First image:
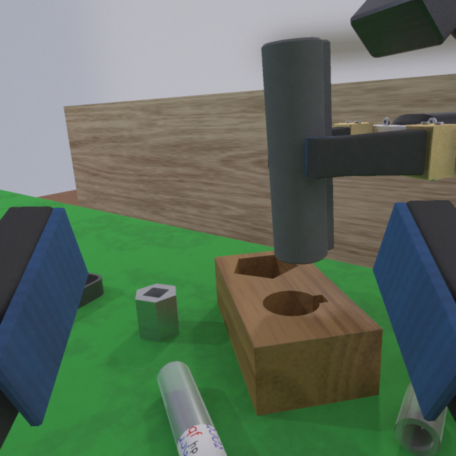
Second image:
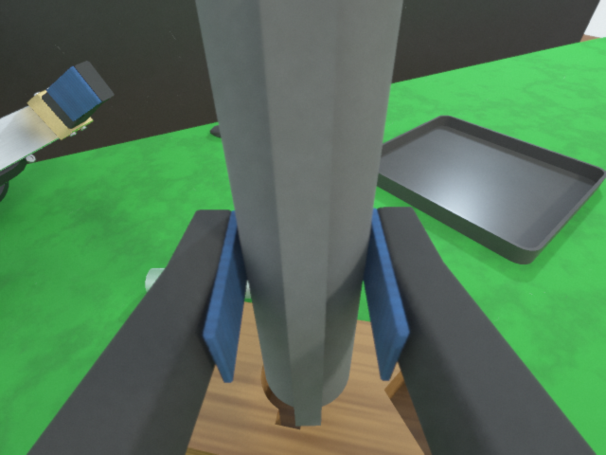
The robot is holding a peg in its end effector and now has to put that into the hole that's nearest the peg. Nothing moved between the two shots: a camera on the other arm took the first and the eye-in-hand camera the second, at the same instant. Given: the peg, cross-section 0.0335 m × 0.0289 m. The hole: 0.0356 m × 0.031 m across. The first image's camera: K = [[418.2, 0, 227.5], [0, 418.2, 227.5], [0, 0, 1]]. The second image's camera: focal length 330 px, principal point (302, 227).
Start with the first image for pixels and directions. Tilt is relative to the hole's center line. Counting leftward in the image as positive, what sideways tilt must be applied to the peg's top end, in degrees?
-2.1°
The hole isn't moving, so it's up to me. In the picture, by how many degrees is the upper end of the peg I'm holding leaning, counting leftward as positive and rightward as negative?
2.1°
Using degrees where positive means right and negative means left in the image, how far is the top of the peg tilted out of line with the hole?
-2.1°
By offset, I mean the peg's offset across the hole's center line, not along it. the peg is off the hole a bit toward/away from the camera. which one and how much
away, 7.6 mm
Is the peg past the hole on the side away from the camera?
Yes
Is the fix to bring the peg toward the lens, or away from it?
Toward the lens, 7.6 mm.
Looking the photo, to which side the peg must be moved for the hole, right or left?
Left
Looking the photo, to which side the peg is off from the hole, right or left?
Right
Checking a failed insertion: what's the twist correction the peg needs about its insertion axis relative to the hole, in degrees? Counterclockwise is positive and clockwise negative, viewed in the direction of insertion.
-11.5°
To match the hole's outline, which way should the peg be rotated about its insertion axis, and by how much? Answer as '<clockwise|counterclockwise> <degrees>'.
clockwise 11.5
